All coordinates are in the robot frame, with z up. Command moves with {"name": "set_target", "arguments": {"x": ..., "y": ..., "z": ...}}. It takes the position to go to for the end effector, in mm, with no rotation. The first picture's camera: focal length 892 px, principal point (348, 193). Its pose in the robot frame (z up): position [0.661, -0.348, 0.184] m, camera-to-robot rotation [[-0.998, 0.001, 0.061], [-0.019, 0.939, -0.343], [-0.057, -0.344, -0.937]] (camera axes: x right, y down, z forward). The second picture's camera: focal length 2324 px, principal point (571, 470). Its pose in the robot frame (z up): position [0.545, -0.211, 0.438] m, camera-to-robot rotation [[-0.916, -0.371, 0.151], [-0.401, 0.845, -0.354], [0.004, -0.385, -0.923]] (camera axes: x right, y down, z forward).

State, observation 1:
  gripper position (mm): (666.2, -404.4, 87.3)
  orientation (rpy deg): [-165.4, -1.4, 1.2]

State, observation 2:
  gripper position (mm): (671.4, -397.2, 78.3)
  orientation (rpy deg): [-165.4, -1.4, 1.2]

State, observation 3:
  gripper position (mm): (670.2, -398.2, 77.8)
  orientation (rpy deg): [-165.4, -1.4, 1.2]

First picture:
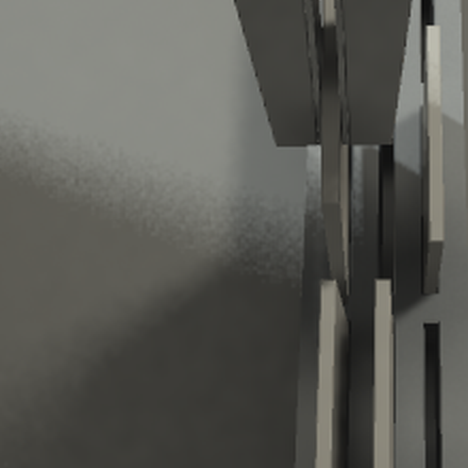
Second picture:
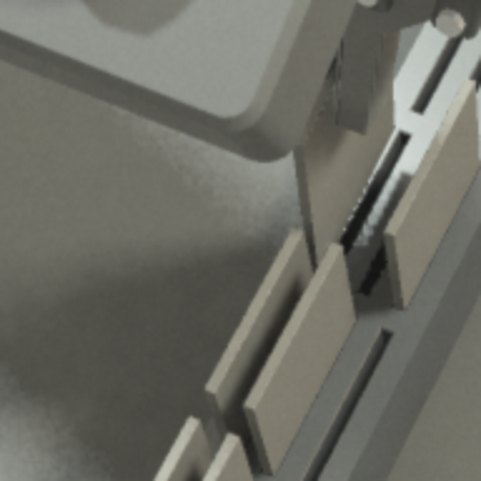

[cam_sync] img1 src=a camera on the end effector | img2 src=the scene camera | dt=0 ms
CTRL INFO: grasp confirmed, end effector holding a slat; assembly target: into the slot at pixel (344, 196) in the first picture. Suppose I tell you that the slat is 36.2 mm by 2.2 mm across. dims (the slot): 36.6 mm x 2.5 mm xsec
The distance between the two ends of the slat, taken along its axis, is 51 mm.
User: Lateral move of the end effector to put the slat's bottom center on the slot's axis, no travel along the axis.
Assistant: {"name": "set_target", "arguments": {"x": 670.3, "y": -403.1, "z": 77.8}}
